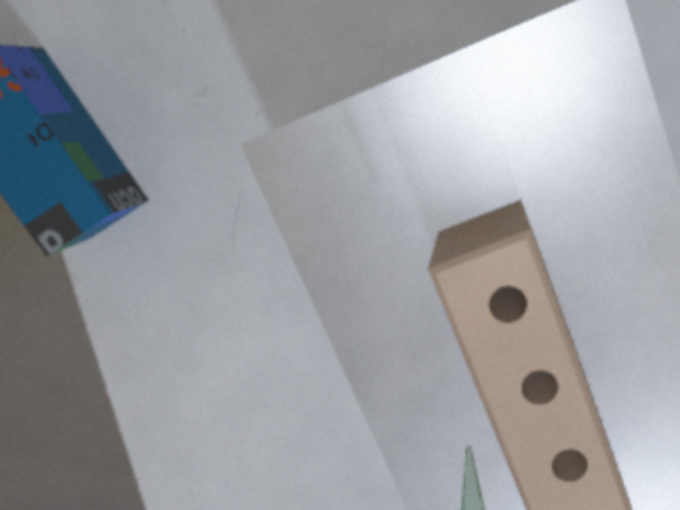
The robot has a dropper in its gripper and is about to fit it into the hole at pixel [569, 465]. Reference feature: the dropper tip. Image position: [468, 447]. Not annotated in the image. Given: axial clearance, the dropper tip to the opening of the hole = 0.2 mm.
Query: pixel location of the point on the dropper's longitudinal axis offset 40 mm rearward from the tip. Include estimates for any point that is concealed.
[472, 509]
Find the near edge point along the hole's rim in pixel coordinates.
[568, 449]
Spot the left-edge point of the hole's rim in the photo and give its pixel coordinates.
[551, 467]
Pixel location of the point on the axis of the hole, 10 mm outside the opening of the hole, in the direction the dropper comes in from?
[573, 481]
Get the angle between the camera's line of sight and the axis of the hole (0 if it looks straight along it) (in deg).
26°
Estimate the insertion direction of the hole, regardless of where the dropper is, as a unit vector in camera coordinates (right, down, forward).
[0.04, -0.33, 0.94]
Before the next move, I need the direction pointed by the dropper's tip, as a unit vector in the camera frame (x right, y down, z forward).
[0.00, -0.29, 0.96]
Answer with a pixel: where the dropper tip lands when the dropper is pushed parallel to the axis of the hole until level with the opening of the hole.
[468, 446]
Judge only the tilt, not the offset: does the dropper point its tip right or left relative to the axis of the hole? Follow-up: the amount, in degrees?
Left, 3°
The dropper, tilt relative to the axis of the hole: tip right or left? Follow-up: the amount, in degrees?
Left, 3°
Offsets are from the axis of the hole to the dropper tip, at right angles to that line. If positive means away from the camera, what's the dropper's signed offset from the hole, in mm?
-8.4 mm
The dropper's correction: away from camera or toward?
Away from the camera.
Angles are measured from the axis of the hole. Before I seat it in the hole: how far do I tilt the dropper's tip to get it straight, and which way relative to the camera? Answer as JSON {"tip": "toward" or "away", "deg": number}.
{"tip": "toward", "deg": 2}
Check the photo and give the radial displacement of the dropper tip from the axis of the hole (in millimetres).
29.2 mm
